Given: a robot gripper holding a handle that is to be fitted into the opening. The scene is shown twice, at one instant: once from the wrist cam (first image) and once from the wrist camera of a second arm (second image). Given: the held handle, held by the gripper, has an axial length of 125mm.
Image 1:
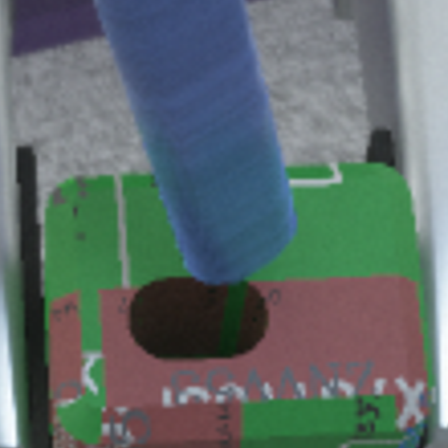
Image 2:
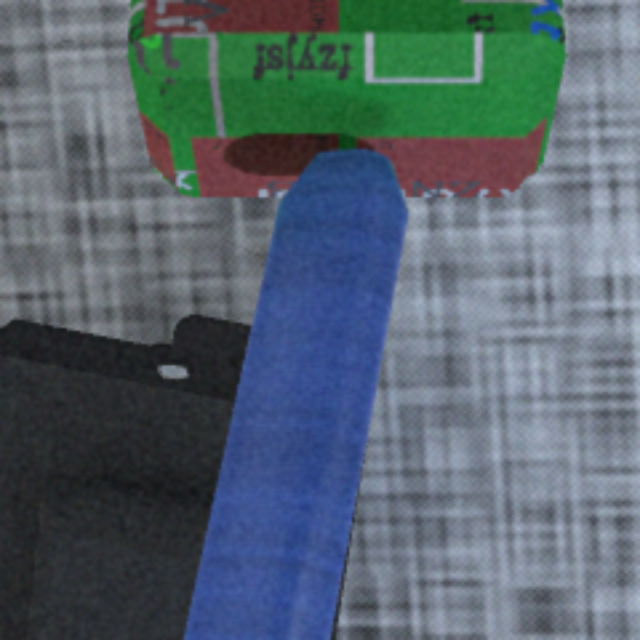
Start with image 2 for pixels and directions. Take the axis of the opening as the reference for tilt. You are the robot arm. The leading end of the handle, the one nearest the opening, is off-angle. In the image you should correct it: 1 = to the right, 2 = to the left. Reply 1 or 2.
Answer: 2
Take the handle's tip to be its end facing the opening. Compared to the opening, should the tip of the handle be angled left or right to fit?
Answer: Left.
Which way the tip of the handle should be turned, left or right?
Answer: It should be turned to the left.
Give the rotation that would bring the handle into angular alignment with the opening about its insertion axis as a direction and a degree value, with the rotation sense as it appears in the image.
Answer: clockwise 27 deg
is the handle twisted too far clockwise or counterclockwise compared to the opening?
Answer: counterclockwise
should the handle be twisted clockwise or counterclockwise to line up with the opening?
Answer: clockwise
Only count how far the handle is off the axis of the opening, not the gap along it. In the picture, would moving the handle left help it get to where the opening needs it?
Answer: Yes
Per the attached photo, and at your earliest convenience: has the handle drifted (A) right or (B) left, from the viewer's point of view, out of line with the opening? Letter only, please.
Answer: A
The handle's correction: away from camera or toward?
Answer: Away from the camera.
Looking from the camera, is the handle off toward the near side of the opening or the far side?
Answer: Near side
